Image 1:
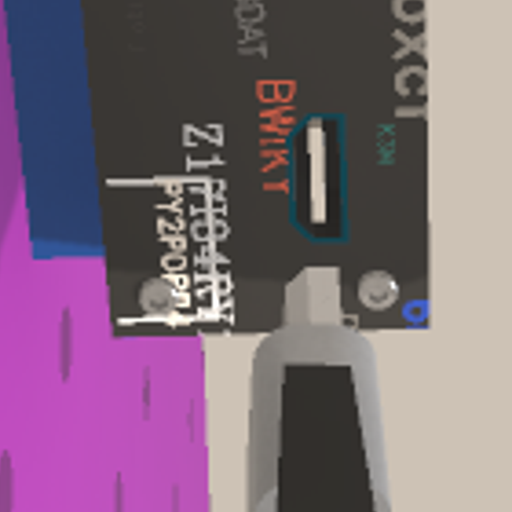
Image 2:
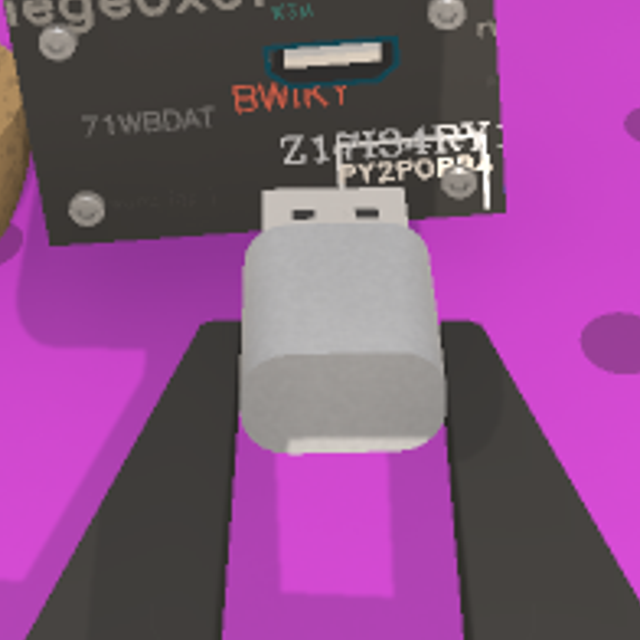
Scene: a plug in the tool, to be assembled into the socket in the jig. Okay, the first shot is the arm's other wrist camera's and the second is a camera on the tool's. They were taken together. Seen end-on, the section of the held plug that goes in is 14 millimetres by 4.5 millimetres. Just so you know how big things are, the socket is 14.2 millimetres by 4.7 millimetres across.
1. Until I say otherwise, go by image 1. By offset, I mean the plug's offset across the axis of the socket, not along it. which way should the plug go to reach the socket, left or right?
right

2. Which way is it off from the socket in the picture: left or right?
Left

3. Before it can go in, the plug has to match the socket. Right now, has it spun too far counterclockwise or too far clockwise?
clockwise

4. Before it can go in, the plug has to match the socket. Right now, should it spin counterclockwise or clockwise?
counterclockwise
